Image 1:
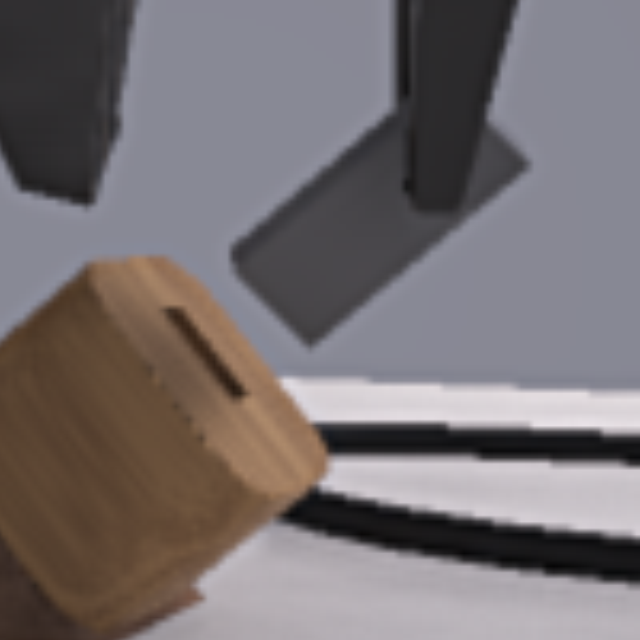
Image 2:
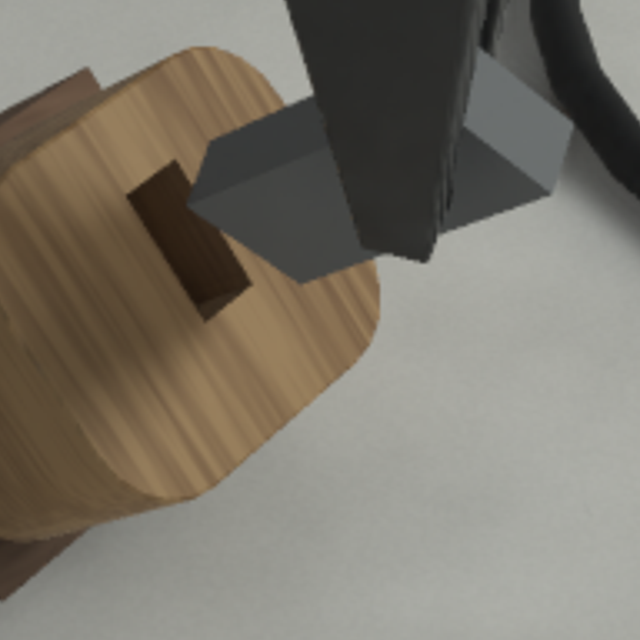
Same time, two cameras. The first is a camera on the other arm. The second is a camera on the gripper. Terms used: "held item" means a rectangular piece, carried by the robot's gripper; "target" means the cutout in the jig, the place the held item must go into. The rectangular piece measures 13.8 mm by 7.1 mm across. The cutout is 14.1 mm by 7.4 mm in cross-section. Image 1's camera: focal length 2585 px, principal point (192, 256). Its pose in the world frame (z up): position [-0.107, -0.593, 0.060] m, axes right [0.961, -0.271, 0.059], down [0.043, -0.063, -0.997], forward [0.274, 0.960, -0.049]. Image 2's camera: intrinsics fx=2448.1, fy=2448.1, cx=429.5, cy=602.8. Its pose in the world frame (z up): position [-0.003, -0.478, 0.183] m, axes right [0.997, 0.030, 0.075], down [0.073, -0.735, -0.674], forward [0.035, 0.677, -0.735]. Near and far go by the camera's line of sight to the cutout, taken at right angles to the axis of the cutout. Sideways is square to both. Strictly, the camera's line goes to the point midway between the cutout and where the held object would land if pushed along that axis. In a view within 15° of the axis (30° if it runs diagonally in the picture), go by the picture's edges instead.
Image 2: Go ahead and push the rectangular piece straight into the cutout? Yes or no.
No. Turn the rectangular piece 28° clockwise, as seen from its tail end. Then guide it straight in.
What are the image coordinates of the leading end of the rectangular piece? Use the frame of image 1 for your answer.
(270, 298)
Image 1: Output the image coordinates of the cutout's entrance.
(206, 353)
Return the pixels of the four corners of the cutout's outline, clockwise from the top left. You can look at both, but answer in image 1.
(161, 308), (180, 305), (250, 396), (233, 401)
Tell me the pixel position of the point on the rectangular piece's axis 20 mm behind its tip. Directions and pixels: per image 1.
(397, 191)
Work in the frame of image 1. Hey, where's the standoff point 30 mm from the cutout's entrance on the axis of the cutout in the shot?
(395, 194)
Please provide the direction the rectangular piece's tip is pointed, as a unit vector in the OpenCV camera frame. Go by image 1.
[-0.74, 0.63, 0.25]
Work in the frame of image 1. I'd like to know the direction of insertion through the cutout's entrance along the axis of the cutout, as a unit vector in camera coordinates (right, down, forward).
[-0.74, 0.63, 0.25]
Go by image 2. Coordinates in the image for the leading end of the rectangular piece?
(255, 213)
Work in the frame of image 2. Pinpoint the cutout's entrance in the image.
(190, 240)
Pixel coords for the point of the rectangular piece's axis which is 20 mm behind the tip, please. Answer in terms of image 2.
(395, 157)
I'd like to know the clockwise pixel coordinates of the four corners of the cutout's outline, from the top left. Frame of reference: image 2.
(125, 195), (175, 158), (253, 284), (205, 323)
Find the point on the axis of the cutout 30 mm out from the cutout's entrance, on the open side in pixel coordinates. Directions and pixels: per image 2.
(392, 159)
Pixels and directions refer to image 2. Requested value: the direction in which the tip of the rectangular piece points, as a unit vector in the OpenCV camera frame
[-0.65, 0.12, 0.75]
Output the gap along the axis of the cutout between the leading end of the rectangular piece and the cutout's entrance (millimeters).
10.4
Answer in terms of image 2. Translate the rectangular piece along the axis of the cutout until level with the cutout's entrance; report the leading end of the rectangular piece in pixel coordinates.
(190, 240)
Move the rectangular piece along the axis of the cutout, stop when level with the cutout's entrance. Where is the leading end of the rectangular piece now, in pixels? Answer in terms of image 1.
(205, 352)
